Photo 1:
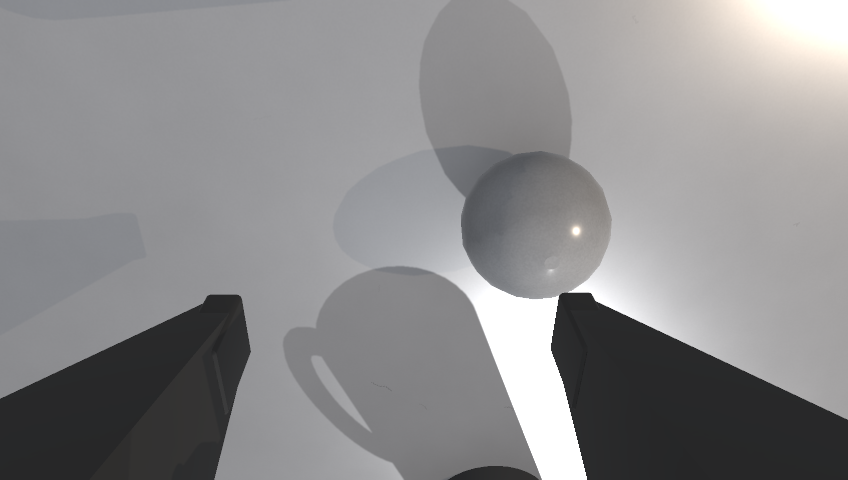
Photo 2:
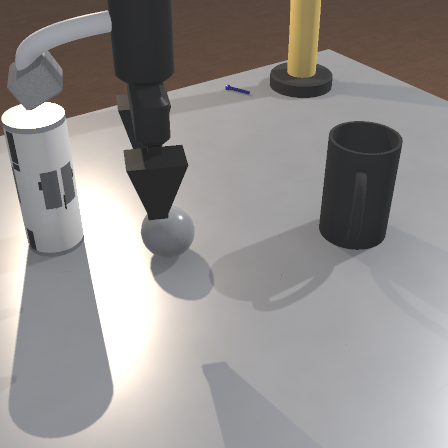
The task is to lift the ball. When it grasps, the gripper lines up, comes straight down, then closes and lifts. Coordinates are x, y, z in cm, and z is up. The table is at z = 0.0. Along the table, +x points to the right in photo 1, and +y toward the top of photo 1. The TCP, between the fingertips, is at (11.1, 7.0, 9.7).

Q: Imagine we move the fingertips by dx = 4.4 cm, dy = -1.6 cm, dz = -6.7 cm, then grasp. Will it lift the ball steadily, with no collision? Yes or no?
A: Yes

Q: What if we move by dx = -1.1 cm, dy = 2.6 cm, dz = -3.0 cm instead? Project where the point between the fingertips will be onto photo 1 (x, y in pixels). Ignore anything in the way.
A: (354, 155)

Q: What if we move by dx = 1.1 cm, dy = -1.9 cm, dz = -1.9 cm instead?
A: (445, 337)

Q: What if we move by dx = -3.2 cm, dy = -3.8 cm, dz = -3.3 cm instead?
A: (295, 362)

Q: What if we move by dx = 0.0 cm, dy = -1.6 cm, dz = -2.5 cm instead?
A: (403, 313)

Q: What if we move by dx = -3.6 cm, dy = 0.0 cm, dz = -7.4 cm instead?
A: (292, 187)

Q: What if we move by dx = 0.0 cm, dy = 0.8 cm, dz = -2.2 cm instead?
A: (401, 239)

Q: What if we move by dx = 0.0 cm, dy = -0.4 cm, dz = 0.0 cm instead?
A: (402, 339)

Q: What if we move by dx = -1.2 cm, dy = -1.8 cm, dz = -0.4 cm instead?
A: (352, 377)
